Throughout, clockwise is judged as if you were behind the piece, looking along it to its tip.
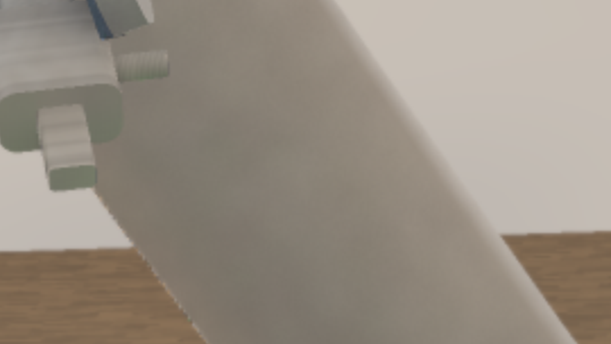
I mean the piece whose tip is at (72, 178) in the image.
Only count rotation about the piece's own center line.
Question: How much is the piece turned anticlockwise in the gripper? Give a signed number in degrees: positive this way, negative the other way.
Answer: 19
